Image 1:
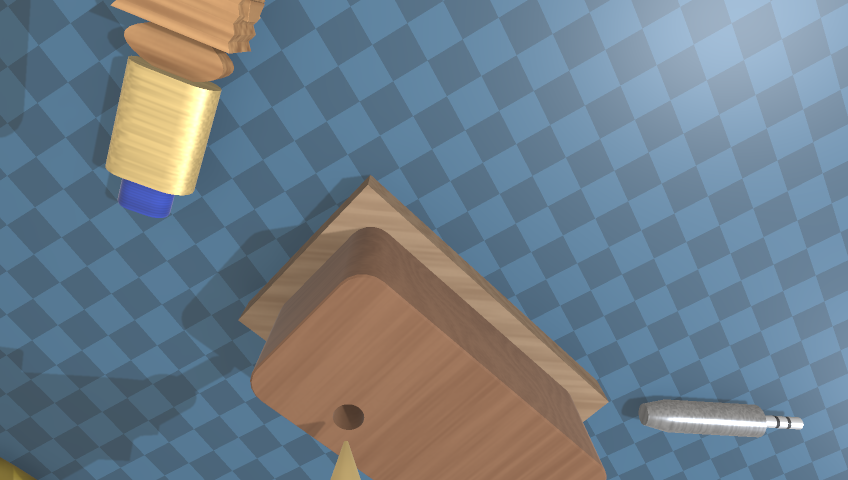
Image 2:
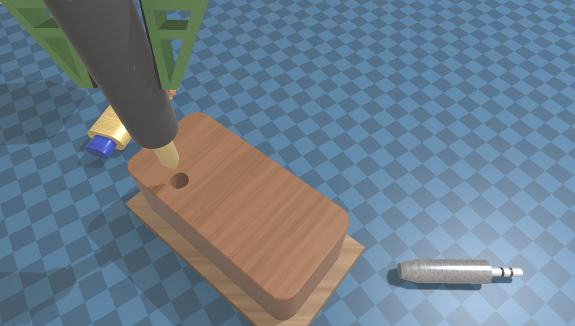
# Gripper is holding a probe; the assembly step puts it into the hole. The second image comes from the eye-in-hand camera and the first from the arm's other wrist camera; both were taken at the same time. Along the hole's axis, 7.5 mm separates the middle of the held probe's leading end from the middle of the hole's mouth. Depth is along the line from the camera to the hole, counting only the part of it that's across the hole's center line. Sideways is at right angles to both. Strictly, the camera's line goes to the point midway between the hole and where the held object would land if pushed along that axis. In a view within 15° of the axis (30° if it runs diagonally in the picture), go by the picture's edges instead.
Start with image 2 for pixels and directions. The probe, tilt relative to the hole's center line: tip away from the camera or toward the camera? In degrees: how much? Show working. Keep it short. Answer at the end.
If it were straight, the probe would be seen about 37° from end-on
It's seen about 24° from end-on
Its back end leans 37 - 24 = 13° toward the camera, so its tip points away from the camera
Final answer: Away, 13 deg
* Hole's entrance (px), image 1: [348, 417]
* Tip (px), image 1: [345, 442]
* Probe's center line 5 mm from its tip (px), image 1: [345, 464]
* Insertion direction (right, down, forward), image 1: [-0.03, -0.36, 0.93]
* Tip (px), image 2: [174, 168]
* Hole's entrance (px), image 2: [179, 180]
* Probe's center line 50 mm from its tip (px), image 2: [131, 82]
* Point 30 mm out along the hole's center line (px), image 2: [154, 125]
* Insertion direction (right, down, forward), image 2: [-0.01, 0.57, 0.82]
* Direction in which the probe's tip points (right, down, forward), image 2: [-0.10, 0.39, 0.92]
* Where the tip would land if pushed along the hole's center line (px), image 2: [180, 180]
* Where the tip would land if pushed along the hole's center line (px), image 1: [349, 417]
